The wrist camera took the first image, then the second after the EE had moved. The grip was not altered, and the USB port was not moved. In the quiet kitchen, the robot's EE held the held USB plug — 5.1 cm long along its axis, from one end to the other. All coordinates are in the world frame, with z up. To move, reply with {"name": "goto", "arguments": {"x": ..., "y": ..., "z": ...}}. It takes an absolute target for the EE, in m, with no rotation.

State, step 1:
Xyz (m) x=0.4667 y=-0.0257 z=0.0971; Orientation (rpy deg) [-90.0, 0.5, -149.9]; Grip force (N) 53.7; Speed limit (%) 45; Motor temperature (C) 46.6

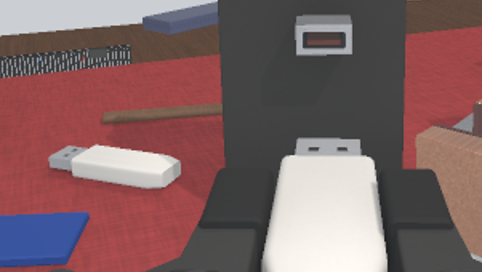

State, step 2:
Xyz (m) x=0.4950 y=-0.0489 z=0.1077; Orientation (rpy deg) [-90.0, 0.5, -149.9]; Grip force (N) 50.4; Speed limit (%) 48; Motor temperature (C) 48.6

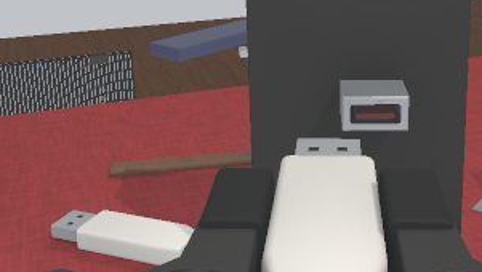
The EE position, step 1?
x=0.4667 y=-0.0257 z=0.0971

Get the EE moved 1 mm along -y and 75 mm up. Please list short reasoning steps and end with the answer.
Now at x=0.4950 y=-0.0489 z=0.1077
Move by x=0.0000 y=-0.0010 z=0.0750
x: 0.4950 + 0.0000 = 0.4950
y: -0.0489 - 0.0010 = -0.0499
z: 0.1077 + 0.0750 = 0.1827
Answer: {"name": "goto", "arguments": {"x": 0.4950, "y": -0.0499, "z": 0.1827}}
